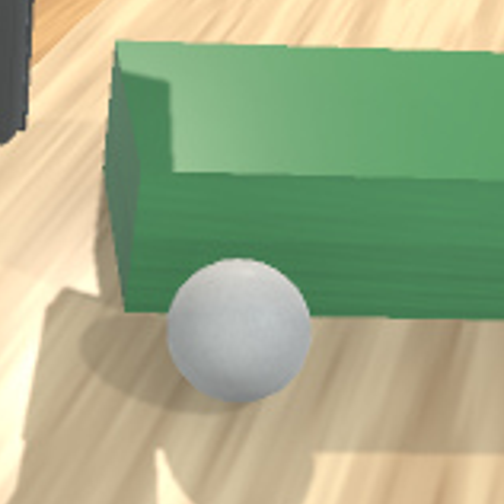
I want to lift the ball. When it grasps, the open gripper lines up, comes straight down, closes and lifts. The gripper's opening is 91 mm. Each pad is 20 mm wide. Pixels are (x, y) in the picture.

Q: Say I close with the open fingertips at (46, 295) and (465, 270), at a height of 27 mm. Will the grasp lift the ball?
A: No
